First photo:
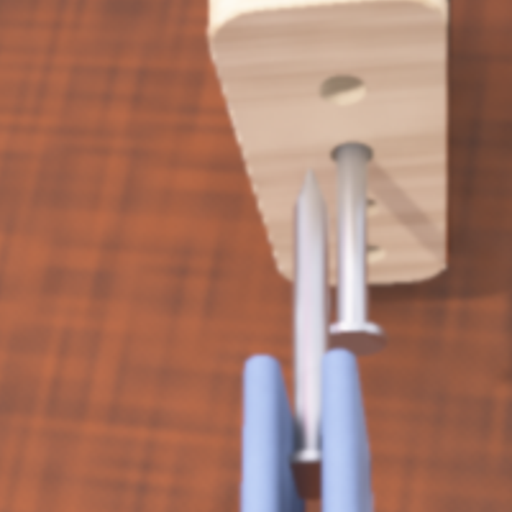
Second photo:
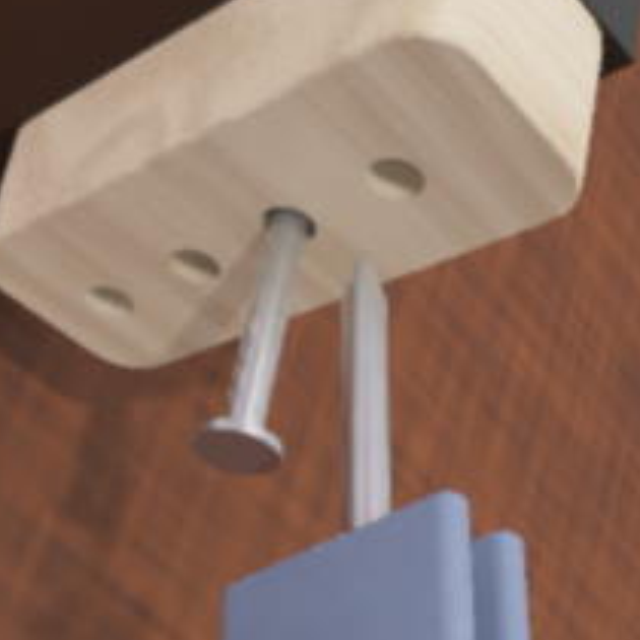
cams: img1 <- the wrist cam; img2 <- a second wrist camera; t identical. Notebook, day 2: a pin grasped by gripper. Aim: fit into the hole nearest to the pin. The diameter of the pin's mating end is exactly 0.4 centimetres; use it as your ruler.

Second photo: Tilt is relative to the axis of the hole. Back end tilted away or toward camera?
toward

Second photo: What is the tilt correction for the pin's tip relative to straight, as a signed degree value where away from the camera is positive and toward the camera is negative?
-7°

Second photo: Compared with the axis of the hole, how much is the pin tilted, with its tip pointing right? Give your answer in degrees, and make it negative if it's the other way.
-9

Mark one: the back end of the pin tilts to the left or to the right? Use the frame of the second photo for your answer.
right

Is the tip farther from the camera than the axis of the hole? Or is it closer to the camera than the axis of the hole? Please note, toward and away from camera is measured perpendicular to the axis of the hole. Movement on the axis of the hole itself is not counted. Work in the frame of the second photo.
Closer

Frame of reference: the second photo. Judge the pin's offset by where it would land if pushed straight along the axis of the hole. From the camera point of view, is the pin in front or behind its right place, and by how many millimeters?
In front, 3.5 mm

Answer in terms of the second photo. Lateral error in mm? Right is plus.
-1.6 mm

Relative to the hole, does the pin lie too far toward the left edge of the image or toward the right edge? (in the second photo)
It lies too far toward the left edge.
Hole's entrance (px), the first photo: (342, 90)
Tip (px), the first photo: (310, 170)
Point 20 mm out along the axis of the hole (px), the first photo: (342, 242)
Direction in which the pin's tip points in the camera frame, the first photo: [0.01, -0.89, 0.46]
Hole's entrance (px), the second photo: (395, 179)
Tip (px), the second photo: (363, 250)
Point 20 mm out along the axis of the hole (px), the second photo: (359, 356)
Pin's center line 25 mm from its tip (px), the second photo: (365, 483)
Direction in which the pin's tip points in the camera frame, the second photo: [0.01, -0.89, 0.46]
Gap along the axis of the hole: 11.3 mm
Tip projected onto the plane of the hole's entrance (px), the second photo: (384, 150)
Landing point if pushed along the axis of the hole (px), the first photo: (311, 85)
